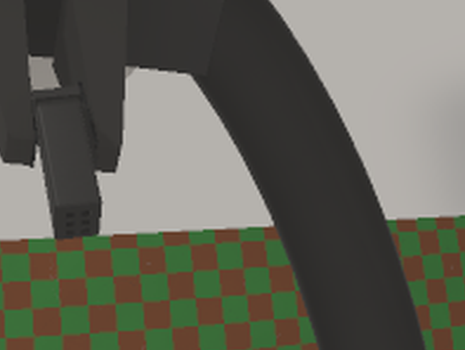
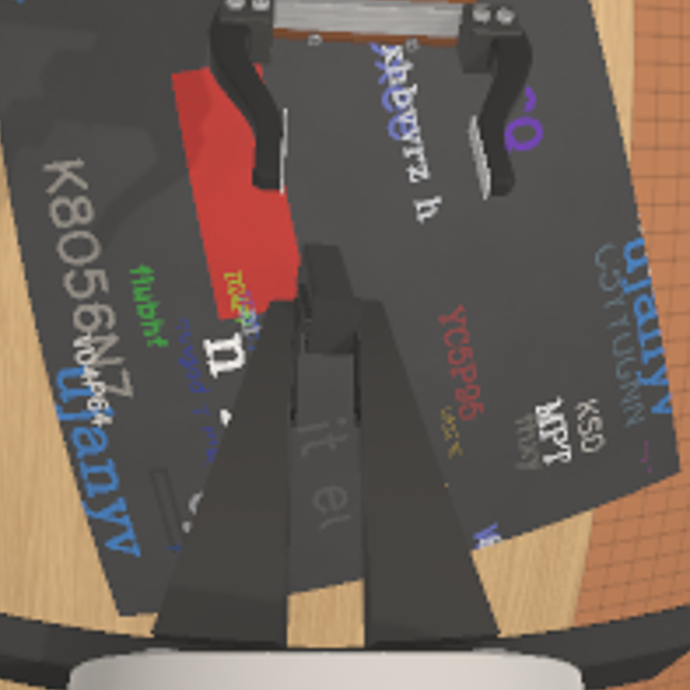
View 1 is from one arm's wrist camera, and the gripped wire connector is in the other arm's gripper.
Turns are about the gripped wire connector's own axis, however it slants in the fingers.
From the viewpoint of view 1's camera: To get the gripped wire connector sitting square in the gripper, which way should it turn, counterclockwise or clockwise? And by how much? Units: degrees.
clockwise, 9.9°
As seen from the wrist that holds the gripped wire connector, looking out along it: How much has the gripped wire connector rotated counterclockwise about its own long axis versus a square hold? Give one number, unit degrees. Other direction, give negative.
-9.9
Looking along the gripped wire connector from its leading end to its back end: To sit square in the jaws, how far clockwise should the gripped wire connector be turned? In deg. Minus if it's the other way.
9.9
